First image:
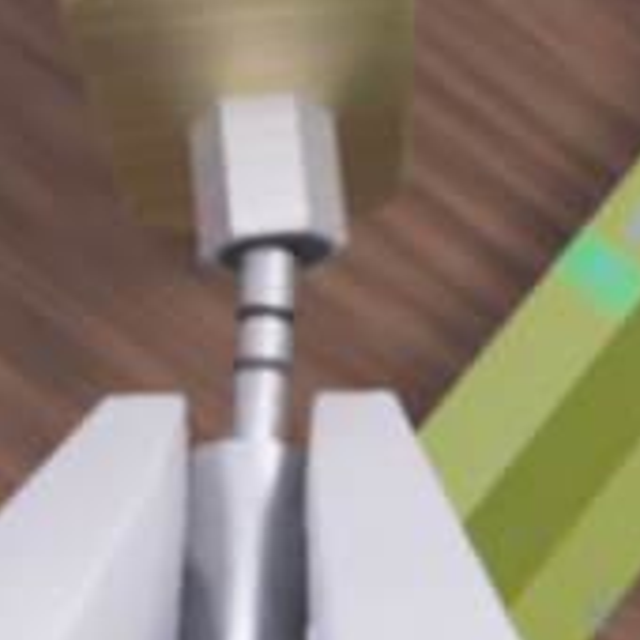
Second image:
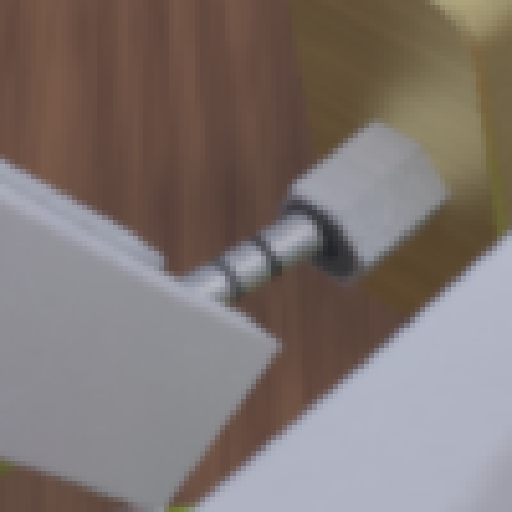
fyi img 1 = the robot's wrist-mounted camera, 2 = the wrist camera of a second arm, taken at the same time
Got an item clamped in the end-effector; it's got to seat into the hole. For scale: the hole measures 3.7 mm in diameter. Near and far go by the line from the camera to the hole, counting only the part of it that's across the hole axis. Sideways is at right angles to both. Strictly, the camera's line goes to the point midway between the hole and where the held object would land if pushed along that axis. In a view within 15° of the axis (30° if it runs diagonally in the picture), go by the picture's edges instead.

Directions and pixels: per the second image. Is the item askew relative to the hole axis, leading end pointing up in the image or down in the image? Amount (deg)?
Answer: Down, 8°
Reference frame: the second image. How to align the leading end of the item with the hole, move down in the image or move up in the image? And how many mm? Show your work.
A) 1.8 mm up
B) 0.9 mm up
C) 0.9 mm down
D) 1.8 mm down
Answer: Leading end at (312, 229), hole at (319, 239)
Gap along the axis ≈ 0.3 mm
Pushed straight in, it lands at (315, 227)
Its miss has a component of 12.3 px up in the image
Scale that way ≈ 12.95 px/mm
Offset = 12.3 / 12.95 = 0.9 mm
Final answer: C
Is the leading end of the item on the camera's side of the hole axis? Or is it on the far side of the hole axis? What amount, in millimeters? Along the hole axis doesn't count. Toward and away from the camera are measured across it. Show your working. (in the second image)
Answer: The second image: leading end at (312, 229), hole at (319, 239)
The first image: leading end at (270, 253), hole at (274, 254)
Let g be the gap along the axis, d the offset away from the second image's camera, and s the offset downward in the second image
s ≈ -1.0 mm
In the second image it looks -0.1 mm out along the axis: 0.9 g + 0.44 d = -0.1
In the first image it looks -0.3 mm across the axis (right is positive): -0.6 d + 0.8 s = -0.3
Solving: g = 0.3 mm, d = -0.8 mm
Final answer: Camera's side, 0.8 mm
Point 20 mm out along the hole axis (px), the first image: (303, 553)
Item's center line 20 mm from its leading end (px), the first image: (248, 553)
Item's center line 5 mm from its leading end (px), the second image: (258, 260)
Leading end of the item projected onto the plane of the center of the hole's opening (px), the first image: (269, 248)
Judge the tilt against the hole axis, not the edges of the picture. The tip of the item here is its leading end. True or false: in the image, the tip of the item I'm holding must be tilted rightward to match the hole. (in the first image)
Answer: False
